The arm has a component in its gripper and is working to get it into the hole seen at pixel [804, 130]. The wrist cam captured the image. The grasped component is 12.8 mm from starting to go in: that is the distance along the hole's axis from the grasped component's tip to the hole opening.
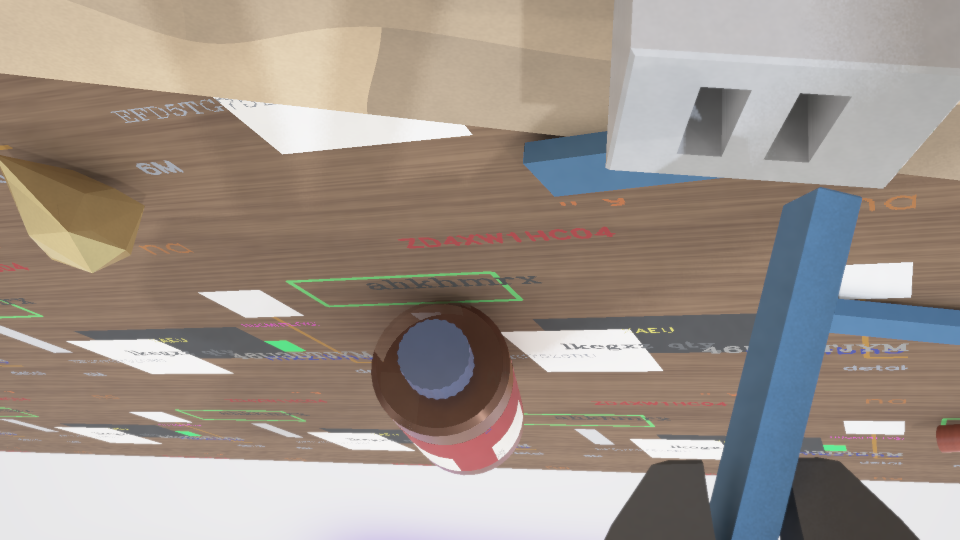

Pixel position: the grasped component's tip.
[820, 200]
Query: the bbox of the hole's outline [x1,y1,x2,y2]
[763, 93, 852, 162]
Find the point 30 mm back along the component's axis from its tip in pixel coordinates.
[755, 461]
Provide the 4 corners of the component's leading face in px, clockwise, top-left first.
[783, 203], [818, 186], [862, 196], [821, 212]
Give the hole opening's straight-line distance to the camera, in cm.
12.9 cm
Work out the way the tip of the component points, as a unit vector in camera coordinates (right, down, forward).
[0.25, -0.97, 0.02]
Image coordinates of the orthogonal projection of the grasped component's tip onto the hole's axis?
[806, 226]
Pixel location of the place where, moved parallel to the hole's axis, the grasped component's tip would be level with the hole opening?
[817, 99]
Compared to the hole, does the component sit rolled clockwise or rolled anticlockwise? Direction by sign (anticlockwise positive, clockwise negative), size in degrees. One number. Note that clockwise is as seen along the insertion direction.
0
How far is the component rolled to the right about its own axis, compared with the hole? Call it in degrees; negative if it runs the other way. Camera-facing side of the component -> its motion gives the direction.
0
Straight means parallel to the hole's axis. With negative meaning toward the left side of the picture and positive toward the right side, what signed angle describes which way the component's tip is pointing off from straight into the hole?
+14°
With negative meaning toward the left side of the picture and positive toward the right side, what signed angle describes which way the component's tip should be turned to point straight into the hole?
-14°
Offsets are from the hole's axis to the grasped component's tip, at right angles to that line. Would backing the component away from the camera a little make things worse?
No
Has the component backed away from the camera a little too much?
No
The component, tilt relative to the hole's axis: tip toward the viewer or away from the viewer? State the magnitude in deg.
Toward, 14°
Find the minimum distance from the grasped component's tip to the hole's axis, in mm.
7.6 mm
